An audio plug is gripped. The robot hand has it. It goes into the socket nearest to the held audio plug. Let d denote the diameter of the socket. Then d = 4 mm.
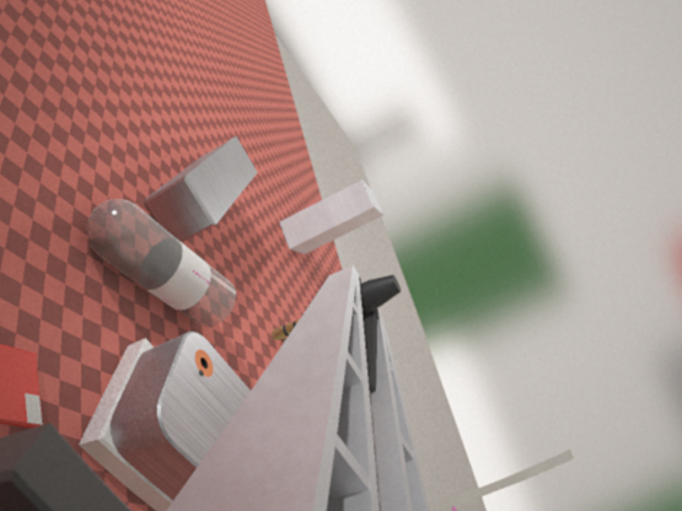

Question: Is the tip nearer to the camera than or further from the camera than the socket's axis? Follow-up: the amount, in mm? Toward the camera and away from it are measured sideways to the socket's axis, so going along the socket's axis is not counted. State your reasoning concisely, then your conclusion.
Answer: Tip at (273, 335), socket at (204, 363)
Gap along the axis ≈ 25.2 mm
Pushed straight in, it lands at (207, 363)
Its miss has a component of 3.2 px further from the camera
Scale that way ≈ 1.67 px/mm
Offset = 3.2 / 1.67 = 1.9 mm
So: 1.9 mm further
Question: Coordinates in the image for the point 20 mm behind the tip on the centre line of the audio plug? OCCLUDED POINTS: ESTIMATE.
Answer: (332, 311)
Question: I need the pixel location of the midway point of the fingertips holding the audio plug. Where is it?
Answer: (356, 296)
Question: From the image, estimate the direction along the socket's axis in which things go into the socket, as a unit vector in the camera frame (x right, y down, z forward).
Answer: [-0.87, 0.45, 0.19]
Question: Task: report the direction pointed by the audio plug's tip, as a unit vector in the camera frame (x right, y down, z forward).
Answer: [-0.88, 0.44, 0.20]
